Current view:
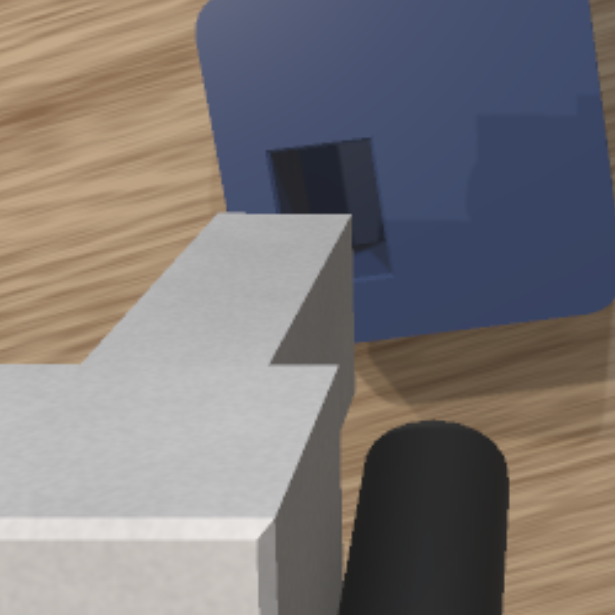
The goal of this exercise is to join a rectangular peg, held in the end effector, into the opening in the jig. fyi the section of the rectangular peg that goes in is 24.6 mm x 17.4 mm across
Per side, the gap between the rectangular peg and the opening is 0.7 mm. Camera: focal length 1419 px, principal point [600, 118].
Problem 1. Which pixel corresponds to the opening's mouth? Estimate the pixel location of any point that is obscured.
[330, 214]
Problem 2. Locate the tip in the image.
[287, 303]
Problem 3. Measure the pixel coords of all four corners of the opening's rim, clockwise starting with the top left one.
[269, 153], [369, 141], [390, 274], [292, 286]
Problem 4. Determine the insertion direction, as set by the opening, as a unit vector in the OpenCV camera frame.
[-0.02, -0.20, 0.98]
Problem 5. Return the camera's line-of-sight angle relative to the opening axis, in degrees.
18 degrees
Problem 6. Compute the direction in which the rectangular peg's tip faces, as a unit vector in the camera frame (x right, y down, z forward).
[-0.03, -0.19, 0.98]
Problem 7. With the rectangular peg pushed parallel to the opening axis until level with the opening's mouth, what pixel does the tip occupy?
[371, 168]
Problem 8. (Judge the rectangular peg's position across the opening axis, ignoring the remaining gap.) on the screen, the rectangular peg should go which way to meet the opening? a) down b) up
a
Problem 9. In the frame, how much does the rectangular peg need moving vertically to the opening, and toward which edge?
8.8 mm, toward the bottom edge
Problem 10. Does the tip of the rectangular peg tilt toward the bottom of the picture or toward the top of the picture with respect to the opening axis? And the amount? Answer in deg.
0 degrees
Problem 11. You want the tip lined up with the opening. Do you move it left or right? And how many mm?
Left, 7.8 mm
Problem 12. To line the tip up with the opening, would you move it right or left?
Left
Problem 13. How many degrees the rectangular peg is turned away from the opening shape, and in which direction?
8° clockwise
